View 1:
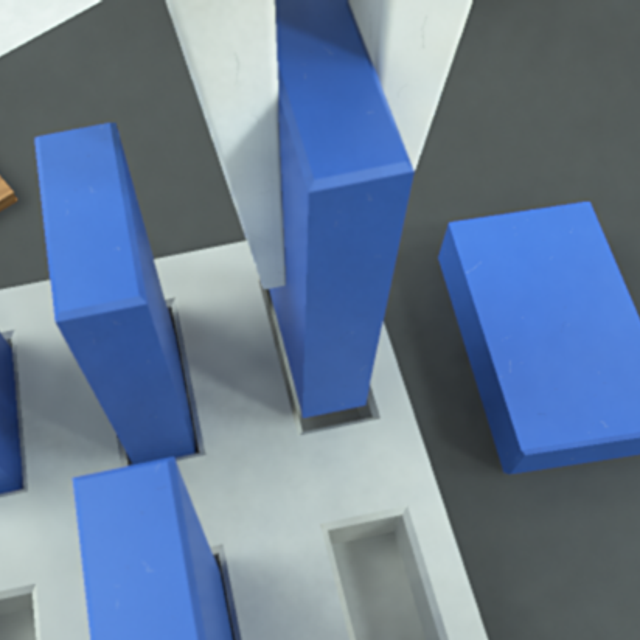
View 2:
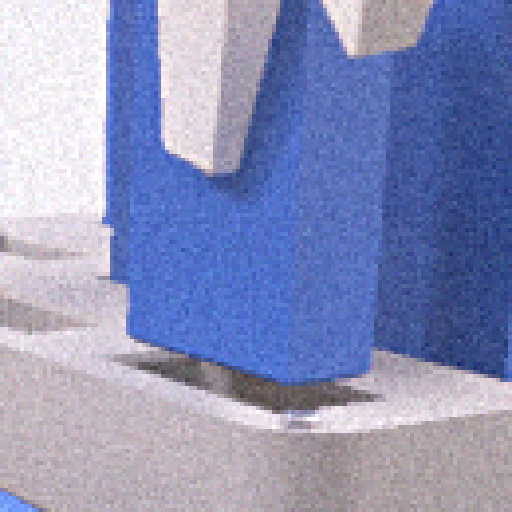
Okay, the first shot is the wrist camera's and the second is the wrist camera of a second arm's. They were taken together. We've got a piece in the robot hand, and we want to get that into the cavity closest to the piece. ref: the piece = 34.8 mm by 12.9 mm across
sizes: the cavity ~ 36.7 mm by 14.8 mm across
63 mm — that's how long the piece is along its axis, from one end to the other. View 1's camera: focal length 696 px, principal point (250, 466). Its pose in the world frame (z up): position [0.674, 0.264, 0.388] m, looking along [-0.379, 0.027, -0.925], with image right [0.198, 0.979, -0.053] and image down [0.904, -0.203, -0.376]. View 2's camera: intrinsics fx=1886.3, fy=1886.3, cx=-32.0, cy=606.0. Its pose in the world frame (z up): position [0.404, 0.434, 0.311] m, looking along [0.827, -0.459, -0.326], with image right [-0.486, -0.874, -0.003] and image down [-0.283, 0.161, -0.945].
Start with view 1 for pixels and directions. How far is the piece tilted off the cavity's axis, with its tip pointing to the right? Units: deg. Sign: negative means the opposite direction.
0.3

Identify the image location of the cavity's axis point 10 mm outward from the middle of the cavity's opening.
(318, 319)

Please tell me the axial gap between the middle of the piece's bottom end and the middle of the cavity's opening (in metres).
0.002 m

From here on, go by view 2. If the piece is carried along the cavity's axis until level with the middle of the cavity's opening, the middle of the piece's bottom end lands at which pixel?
(241, 376)

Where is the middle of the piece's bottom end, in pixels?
(242, 358)

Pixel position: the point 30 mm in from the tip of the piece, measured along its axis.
(254, 119)

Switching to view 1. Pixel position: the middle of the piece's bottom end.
(313, 341)

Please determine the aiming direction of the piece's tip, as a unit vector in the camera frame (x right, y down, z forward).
[0.06, 0.38, 0.93]

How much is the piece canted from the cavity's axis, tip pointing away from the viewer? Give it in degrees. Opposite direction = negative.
0.1

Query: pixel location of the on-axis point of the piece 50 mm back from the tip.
(322, 153)

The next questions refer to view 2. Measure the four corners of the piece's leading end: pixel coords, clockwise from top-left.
(135, 341), (202, 333), (360, 377), (288, 386)

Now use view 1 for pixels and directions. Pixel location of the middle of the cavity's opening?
(316, 346)

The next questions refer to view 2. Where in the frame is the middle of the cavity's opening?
(237, 376)

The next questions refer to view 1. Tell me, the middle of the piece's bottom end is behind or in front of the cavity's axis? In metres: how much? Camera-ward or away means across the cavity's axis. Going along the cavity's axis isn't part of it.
0.000 m

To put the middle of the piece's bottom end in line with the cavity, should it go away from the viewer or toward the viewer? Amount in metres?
0.000 m

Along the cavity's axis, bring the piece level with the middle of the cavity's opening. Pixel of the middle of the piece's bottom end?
(313, 347)

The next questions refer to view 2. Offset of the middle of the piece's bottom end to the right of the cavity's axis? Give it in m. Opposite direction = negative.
0.001

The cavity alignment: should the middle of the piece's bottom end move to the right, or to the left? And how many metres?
left, 0.001 m

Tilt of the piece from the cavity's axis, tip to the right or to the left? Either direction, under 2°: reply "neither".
neither
